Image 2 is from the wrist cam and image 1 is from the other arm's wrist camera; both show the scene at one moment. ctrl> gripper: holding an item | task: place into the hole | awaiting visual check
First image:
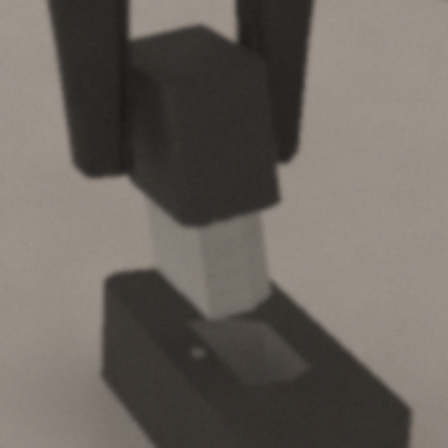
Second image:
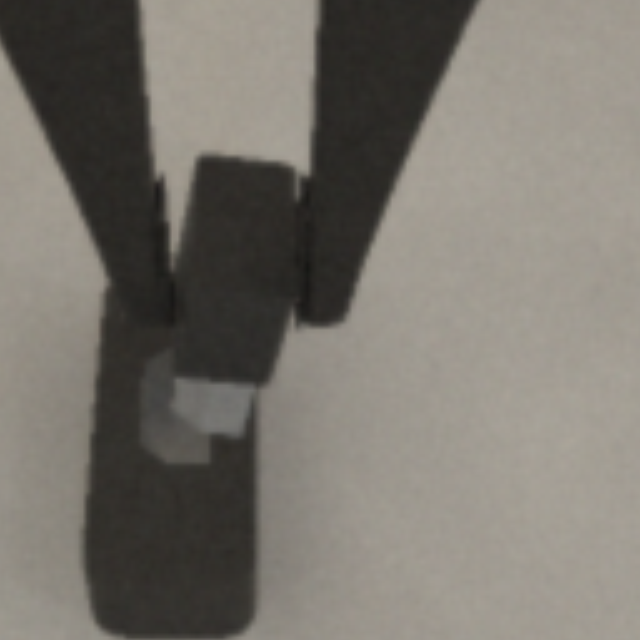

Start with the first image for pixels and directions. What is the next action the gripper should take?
Tilt the item's top 10° right, pivoting on its tip. Move the item 6 mm right and 1 mm farther from the camera. Then push it straight in.
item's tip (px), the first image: [216, 285]
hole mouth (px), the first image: [251, 348]
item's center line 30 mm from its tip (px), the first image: [188, 89]
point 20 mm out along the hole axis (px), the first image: [258, 220]
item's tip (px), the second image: [208, 372]
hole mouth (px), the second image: [176, 403]
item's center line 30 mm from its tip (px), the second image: [239, 247]
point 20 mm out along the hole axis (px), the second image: [171, 322]
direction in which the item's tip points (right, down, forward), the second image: [-0.17, 0.64, 0.75]
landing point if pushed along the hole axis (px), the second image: [209, 410]
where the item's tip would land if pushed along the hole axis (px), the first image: [213, 348]
